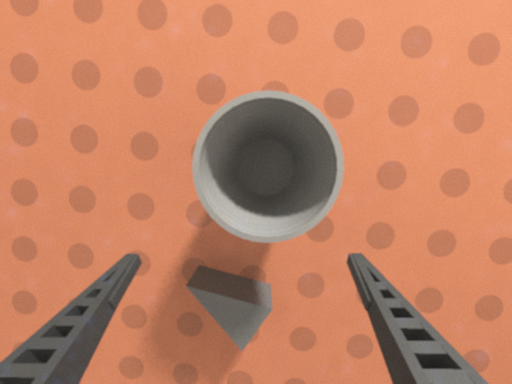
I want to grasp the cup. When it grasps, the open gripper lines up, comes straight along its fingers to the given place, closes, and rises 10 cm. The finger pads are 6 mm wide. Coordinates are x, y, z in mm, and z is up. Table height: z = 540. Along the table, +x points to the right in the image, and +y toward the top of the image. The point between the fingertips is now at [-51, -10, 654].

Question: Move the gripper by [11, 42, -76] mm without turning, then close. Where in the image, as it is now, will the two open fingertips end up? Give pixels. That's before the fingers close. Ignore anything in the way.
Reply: [204, 165] and [328, 163]

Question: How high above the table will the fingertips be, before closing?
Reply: 38 mm

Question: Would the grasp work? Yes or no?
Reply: Yes
